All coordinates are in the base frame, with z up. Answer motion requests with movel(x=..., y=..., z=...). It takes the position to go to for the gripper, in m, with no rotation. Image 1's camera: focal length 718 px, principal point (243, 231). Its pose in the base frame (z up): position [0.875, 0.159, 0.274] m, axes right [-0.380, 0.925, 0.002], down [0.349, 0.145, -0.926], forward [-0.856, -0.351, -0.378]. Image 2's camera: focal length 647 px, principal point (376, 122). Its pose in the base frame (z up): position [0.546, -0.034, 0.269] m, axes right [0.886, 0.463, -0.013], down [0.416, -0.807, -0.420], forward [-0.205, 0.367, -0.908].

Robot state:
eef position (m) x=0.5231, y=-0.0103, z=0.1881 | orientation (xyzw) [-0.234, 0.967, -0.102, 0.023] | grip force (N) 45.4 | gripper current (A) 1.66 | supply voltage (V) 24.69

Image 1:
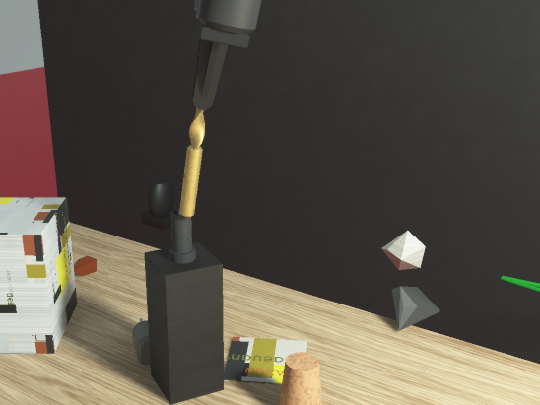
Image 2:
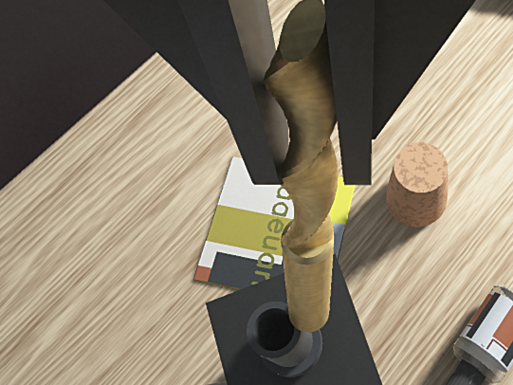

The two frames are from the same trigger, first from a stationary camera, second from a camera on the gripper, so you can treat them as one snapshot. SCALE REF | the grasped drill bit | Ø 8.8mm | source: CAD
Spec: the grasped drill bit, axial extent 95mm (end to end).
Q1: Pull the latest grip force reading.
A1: 45.4 N
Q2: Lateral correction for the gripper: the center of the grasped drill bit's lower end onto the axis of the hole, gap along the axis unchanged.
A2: movel(x=0.5178, y=-0.0167, z=0.1881)
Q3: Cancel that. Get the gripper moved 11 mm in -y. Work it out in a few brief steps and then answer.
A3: Now at x=0.5231, y=-0.0103, z=0.1881
Move by x=0.0000, y=-0.0110, z=0.0000
x: 0.5231 + 0.0000 = 0.5231
y: -0.0103 - 0.0110 = -0.0213
z: 0.1881 + 0.0000 = 0.1881
Answer: movel(x=0.5231, y=-0.0213, z=0.1881)
